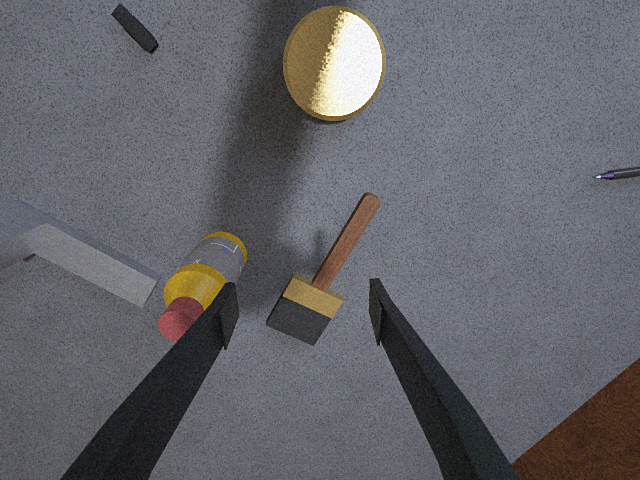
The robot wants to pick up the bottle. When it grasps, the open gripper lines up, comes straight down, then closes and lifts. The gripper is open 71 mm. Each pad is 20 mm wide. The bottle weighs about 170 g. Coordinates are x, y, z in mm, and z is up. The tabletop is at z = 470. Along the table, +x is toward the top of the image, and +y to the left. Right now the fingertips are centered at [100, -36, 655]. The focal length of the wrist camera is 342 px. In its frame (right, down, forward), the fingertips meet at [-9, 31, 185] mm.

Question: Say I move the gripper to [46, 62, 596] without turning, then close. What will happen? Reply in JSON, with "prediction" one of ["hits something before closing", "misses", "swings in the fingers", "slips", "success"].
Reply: {"prediction": "success"}

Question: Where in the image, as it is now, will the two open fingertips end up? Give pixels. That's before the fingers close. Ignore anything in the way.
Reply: [130, 320] and [223, 317]

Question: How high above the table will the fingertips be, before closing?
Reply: 126 mm

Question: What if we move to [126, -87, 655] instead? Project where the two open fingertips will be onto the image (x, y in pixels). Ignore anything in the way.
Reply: [331, 254] and [470, 250]

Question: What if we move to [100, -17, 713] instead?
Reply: [152, 379] and [339, 374]

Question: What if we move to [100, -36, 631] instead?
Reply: [246, 277] and [363, 274]

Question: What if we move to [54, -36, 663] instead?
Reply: [241, 374] and [366, 371]

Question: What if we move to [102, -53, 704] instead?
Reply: [253, 356] and [428, 352]

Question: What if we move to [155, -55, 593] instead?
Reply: [280, 174] and [389, 171]

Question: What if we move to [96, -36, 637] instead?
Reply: [244, 287] and [364, 283]

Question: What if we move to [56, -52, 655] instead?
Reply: [270, 363] and [391, 360]
